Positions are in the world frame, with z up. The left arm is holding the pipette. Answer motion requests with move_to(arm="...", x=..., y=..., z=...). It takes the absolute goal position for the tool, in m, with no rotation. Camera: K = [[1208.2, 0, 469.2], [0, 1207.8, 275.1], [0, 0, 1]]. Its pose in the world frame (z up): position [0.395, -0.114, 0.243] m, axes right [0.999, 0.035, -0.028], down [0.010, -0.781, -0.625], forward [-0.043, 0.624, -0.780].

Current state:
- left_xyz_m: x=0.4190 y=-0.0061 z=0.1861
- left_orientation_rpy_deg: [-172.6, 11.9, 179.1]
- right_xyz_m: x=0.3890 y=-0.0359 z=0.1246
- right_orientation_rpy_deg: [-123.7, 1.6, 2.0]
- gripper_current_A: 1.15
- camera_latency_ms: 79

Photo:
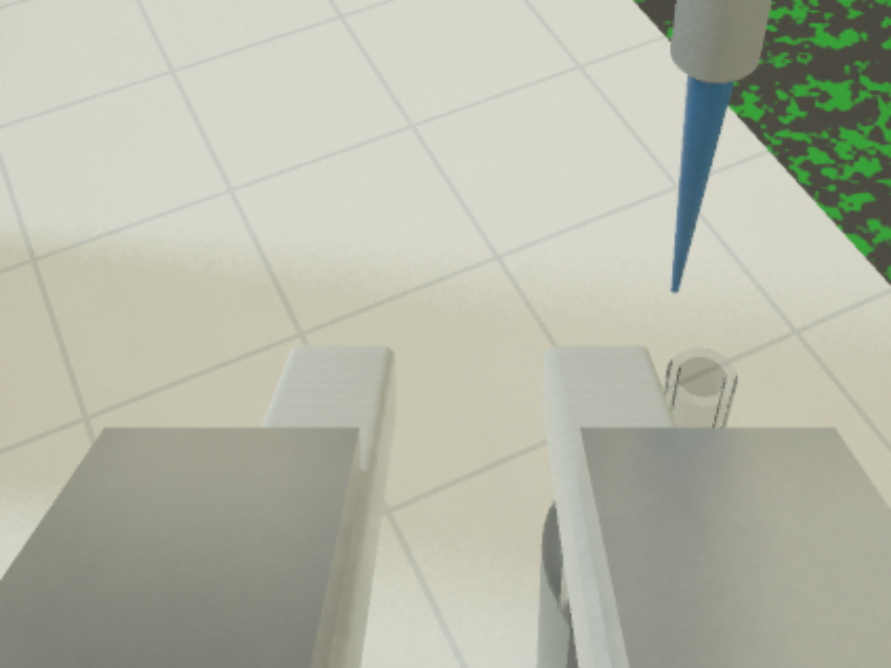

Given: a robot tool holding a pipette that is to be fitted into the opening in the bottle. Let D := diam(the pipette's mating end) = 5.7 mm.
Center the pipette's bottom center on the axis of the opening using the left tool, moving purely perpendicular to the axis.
move_to(arm="left", x=0.4233, y=-0.0140, z=0.1861)
